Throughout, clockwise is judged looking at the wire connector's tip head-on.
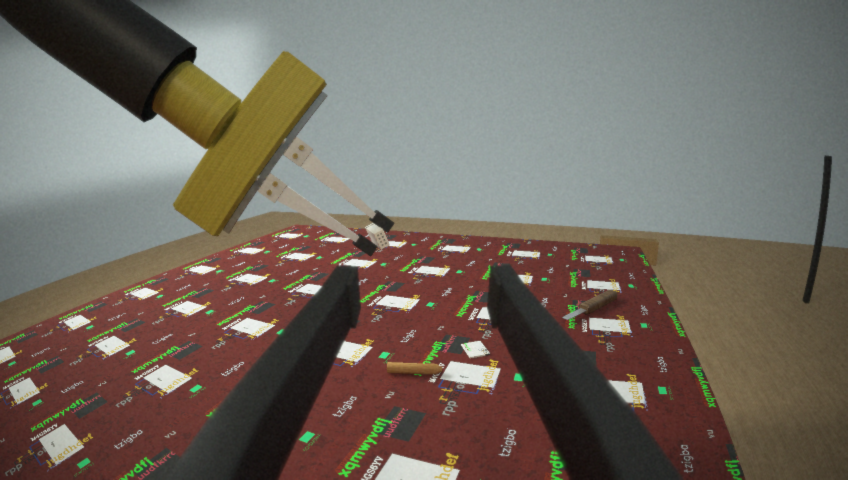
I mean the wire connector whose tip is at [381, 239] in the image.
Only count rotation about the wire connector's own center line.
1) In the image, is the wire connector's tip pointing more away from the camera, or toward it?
toward
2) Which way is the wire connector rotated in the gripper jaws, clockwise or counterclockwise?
clockwise
